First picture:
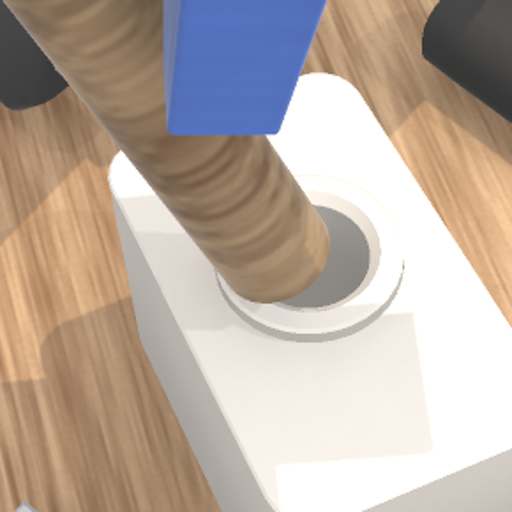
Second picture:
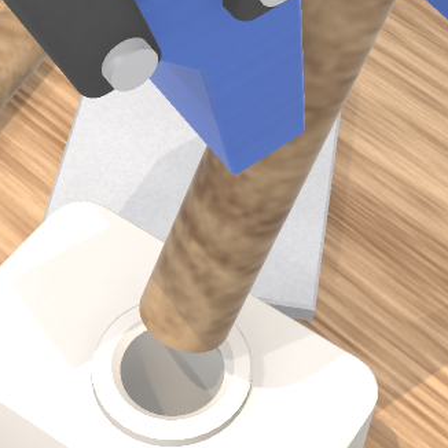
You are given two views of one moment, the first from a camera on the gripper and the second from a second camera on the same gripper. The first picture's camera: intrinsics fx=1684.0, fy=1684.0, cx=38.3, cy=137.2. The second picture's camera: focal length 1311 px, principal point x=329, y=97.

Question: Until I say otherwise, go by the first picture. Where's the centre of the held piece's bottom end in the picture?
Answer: x=275, y=252

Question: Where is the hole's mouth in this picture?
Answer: x=307, y=249

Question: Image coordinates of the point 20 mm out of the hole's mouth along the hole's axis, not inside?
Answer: x=304, y=144

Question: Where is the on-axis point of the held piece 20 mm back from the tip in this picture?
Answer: x=203, y=154

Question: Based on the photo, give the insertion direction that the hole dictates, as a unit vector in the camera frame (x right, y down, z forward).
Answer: [0.15, 0.59, 0.79]

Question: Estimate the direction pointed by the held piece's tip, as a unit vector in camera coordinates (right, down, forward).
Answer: [0.46, 0.54, 0.71]

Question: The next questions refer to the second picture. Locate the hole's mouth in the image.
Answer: x=173, y=364

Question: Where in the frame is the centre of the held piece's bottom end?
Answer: x=185, y=315

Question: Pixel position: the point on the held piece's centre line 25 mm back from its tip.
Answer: x=249, y=178

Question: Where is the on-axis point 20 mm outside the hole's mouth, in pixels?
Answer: x=177, y=279

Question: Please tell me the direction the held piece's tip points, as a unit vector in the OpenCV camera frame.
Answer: [-0.37, 0.75, 0.56]

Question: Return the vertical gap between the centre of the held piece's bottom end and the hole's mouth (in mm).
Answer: 4.6

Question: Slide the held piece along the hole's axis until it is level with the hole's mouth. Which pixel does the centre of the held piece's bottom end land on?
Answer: x=183, y=333

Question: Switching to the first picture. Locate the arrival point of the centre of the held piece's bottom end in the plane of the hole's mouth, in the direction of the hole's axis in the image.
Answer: x=276, y=275

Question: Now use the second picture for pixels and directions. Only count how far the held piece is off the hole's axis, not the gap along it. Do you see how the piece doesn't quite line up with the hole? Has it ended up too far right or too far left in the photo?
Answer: It's ended up too far right.

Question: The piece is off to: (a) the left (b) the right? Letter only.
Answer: b

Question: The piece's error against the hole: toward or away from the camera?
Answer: Away

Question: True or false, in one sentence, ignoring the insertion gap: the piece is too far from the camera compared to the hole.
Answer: True, it is too far from the camera.

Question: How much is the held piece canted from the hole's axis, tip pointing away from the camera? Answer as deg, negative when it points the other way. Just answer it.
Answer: -11

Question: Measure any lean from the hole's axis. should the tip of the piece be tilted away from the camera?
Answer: yes

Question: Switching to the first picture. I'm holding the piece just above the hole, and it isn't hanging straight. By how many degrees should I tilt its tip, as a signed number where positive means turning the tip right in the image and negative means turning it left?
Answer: -19°

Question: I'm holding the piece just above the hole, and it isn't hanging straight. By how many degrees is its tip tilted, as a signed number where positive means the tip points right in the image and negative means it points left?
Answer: 19°

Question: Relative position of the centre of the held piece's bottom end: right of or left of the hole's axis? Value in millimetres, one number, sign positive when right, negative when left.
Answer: -3.5

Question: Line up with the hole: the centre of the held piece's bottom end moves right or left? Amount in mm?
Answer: 3.5 mm right
